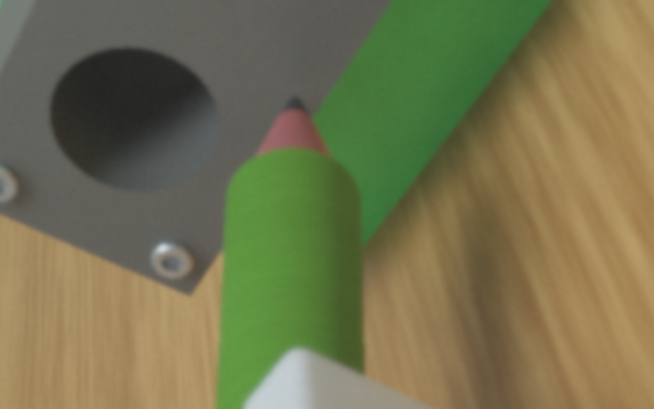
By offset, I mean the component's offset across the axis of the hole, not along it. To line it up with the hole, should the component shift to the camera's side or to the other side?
the other side

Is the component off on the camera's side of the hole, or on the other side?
the camera's side

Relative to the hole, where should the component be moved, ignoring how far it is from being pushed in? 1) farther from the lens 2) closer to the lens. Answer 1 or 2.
1

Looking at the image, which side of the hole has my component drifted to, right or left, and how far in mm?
Right, 20 mm

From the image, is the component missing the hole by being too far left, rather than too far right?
No

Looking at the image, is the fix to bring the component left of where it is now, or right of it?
The fix is to bring it left.
